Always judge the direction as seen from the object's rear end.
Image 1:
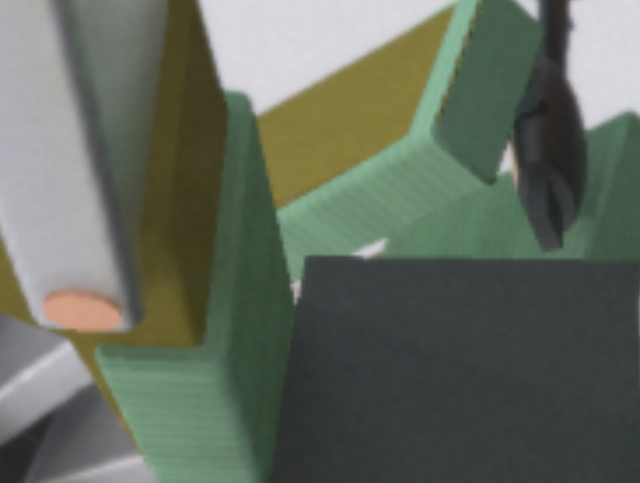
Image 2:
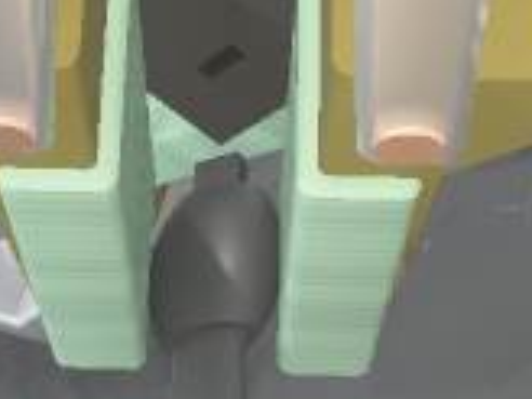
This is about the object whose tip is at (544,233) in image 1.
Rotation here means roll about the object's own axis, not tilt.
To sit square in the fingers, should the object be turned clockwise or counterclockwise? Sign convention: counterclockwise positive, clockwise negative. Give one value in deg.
-25
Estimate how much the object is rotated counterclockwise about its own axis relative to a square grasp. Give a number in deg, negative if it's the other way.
25
